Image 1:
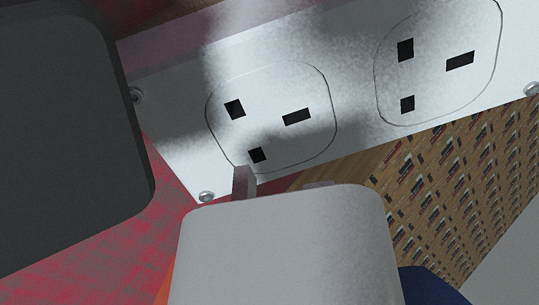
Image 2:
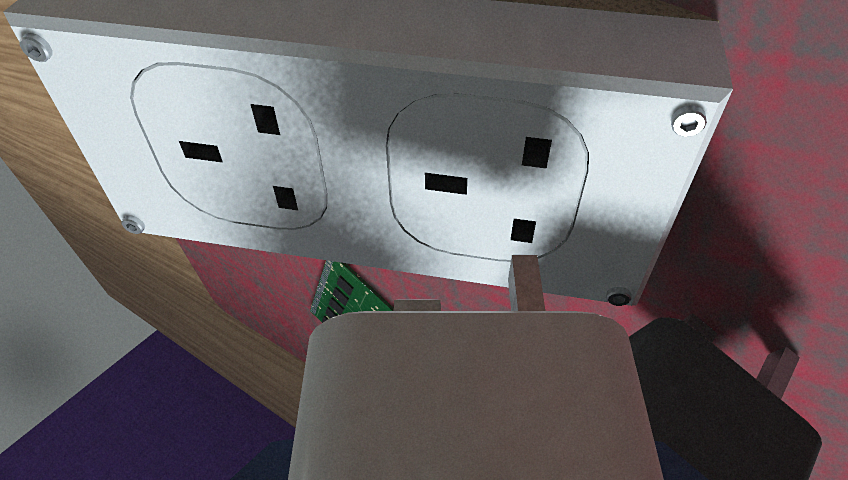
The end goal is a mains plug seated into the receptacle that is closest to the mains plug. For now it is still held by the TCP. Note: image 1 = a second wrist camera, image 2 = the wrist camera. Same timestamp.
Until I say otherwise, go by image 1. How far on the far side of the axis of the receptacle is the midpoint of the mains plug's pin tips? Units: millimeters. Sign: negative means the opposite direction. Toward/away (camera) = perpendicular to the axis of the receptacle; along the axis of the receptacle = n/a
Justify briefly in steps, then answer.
Image 1: tip at (292, 189), receptacle at (274, 124)
Image 2: tip at (460, 304), receptacle at (482, 188)
Let g be the gap along the axis, d the offset away from image 1's camera, and s the offset to the right in image 1
s ≈ -0.1 mm
In image 1 it looks 18.3 mm out along the axis: 0.67 g + 0.74 d = 18.3
In image 2 it looks 20.5 mm out along the axis: 0.7 g - 0.72 d - 0.01 s = 20.5
Solving: g = 28.3 mm, d = -0.9 mm
Answer: -0.9
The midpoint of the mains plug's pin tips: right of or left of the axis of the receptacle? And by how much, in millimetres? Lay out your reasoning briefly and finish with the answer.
Tip at (292, 189), receptacle at (274, 124)
Gap along the axis ≈ 28.3 mm
Pushed straight in, it lands at (273, 122)
Its miss has a component of 0.2 px left
Scale that way ≈ 3.1 px/mm
Offset = 0.2 / 3.1 = 0.1 mm
Answer: left, 0.1 mm
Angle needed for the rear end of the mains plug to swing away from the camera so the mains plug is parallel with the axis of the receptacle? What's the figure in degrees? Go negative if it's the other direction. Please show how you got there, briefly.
Tip at (292, 189)
20 mm back along its center line: (294, 258)
If it were straight, that would be at (309, 254)
The difference has a component of 0.9 px farther from the camera
At about 2.06 px/mm, that's 0.9 / 2.06 = 0.4 mm
Its rear end leans asin(0.4 / 20) = 1° that way, so its tip points closer to the camera
Answer: -1
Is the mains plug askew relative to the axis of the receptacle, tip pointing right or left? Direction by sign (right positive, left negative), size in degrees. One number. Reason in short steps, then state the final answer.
Tip at (292, 189)
20 mm back along its center line: (294, 258)
If it were straight, that would be at (309, 254)
The difference has a component of 15.5 px left
At about 4.21 px/mm, that's 15.5 / 4.21 = 3.7 mm
Its rear end leans asin(3.7 / 20) = 11° that way, so its tip points right
Answer: 11
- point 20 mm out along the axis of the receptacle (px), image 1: (286, 169)
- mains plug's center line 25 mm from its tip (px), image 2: (465, 443)
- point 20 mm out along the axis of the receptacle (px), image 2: (467, 264)
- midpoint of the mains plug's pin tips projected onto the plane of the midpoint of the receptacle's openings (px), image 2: (481, 192)
